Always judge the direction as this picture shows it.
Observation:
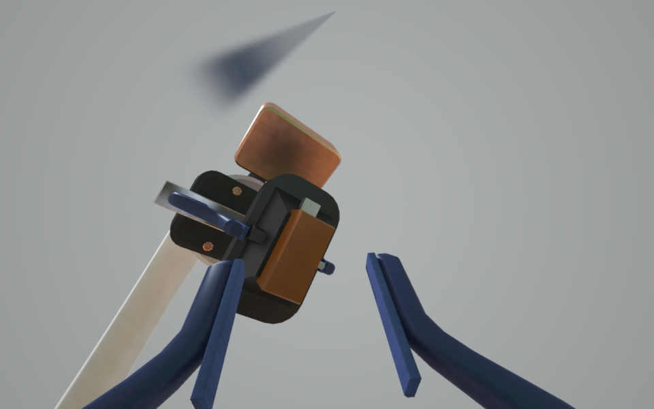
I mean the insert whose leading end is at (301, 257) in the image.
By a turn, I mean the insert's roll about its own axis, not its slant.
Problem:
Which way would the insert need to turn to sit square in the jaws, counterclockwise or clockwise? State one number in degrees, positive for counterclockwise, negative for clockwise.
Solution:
+2
